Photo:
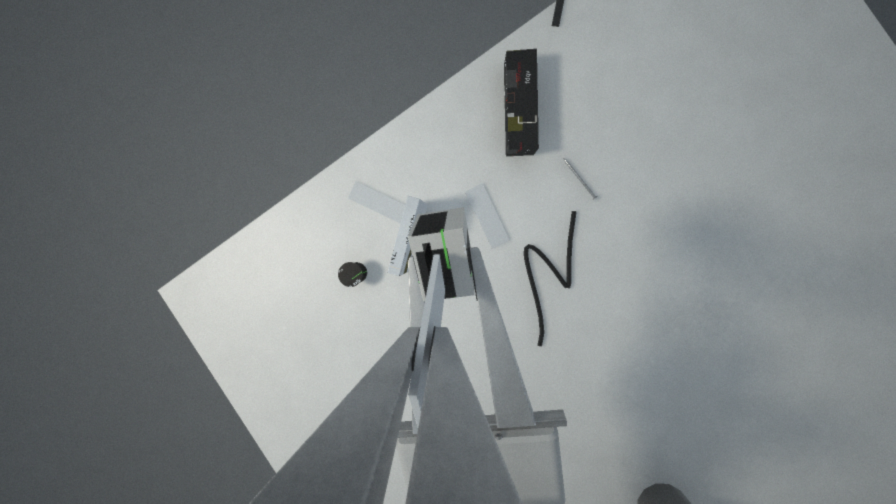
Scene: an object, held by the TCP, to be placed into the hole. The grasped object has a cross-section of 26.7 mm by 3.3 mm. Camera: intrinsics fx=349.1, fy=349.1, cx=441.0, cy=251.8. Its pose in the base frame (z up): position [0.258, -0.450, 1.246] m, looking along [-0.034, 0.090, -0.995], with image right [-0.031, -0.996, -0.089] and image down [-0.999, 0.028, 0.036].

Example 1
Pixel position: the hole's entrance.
(430, 265)

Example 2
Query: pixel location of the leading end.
(439, 273)

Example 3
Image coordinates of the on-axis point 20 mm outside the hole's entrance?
(426, 281)

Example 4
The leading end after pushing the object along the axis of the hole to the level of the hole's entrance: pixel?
(440, 270)

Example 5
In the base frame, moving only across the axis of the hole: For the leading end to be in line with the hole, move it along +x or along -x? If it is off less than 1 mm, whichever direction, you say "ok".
+x

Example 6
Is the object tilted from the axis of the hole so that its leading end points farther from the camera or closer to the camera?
Closer

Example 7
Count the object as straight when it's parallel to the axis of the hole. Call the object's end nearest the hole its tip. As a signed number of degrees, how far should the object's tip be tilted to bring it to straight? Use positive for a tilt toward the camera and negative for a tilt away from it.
-11°

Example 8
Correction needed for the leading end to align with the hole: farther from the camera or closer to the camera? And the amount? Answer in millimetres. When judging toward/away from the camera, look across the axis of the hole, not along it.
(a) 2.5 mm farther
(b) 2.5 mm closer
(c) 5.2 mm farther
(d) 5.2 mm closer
b

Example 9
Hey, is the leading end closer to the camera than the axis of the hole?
No

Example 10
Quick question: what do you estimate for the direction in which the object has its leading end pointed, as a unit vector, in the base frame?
[0.54, -0.03, -0.84]

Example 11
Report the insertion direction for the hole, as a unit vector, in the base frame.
[0.36, 0.00, -0.93]

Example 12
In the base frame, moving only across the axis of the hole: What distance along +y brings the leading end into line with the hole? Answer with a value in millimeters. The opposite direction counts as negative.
+5.3

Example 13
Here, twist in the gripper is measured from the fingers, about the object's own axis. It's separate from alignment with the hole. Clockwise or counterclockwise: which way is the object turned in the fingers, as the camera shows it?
counterclockwise

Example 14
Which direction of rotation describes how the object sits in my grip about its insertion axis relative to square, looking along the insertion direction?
Counterclockwise

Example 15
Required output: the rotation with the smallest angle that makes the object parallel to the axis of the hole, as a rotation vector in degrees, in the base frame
[2, 11, 1]

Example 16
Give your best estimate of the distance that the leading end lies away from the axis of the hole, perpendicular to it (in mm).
6.5 mm

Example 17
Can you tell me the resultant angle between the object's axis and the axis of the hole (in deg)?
11°
